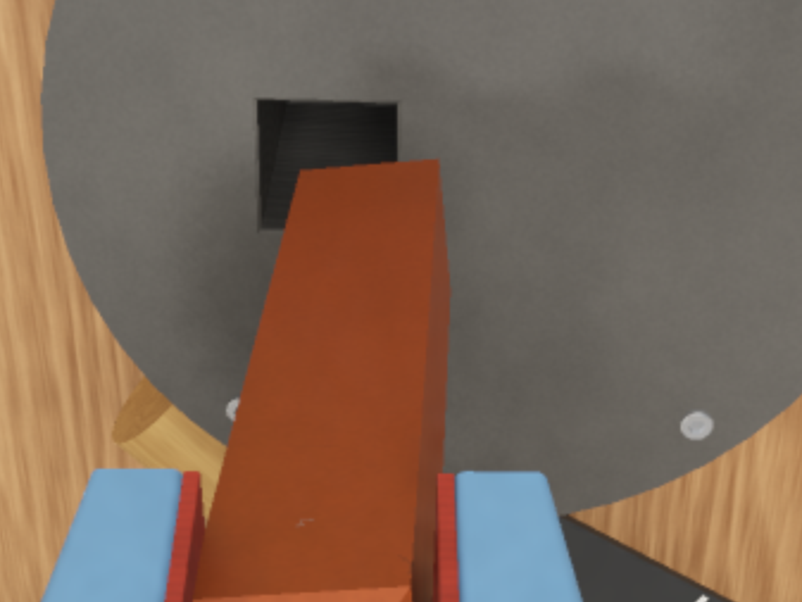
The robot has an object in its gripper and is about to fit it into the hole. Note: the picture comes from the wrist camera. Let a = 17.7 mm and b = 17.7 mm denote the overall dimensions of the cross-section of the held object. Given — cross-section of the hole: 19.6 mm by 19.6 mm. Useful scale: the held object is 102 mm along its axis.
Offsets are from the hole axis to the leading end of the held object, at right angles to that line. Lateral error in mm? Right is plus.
8 mm

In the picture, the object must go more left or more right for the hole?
More left

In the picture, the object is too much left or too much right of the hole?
Too much right

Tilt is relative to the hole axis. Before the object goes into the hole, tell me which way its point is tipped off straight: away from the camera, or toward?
Away

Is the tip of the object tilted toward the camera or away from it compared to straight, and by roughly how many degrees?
Away from the camera, 5°

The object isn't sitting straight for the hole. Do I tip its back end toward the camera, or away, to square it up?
Away

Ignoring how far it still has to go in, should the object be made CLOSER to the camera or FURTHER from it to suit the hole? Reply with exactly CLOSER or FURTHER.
FURTHER

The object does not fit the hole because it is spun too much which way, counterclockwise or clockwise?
counterclockwise
